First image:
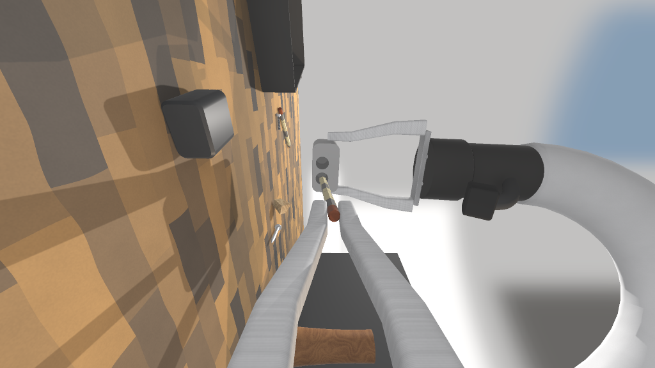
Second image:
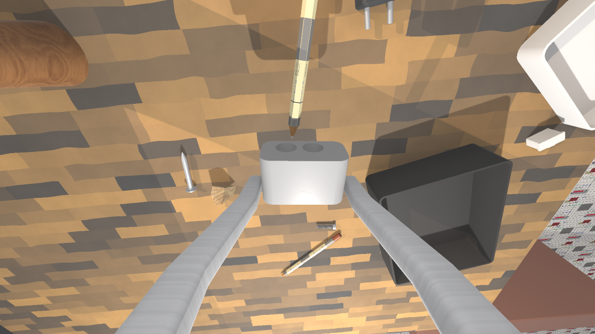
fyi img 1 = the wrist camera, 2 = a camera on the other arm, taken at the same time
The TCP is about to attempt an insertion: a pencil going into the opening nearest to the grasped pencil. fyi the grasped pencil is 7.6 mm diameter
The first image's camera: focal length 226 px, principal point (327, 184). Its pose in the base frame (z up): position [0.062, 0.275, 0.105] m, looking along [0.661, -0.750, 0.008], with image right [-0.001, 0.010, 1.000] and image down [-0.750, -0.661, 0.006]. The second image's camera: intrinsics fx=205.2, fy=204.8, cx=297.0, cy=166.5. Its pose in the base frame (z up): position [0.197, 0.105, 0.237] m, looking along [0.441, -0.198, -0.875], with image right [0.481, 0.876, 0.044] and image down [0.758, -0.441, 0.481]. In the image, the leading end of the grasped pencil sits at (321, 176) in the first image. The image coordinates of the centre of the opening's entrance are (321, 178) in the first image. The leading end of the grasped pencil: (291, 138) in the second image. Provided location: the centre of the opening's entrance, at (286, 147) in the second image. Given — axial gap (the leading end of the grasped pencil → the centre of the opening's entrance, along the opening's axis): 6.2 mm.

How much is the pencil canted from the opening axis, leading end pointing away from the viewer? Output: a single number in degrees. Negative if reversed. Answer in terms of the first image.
6.5

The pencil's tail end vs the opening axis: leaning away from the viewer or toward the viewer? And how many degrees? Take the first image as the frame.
6.5° toward

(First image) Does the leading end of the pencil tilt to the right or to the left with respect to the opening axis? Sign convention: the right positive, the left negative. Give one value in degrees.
-2.9

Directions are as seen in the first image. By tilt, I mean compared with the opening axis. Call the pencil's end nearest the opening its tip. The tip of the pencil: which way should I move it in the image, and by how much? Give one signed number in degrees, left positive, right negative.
-2.9°

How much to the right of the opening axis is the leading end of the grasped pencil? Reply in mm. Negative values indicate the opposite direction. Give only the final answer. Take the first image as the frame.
-0.3

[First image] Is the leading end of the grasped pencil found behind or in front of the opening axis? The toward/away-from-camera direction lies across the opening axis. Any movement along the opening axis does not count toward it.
In front

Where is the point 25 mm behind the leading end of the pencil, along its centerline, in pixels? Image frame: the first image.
(323, 181)

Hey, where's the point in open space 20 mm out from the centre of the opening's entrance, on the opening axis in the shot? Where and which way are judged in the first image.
(322, 184)

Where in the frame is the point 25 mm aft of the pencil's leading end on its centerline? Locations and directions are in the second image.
(296, 103)

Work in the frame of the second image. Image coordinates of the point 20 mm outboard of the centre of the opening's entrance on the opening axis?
(285, 120)

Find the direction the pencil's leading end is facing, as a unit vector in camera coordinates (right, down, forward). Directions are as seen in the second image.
[-0.13, 0.83, 0.54]

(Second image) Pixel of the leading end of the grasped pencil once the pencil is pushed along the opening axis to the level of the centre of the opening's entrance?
(291, 147)

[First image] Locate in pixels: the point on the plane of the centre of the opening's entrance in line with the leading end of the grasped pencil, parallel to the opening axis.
(321, 175)

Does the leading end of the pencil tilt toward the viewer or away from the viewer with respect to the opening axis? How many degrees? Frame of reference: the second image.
2.6° away

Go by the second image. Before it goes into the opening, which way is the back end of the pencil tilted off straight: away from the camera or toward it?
The back end is tilted 2.6° toward the camera.
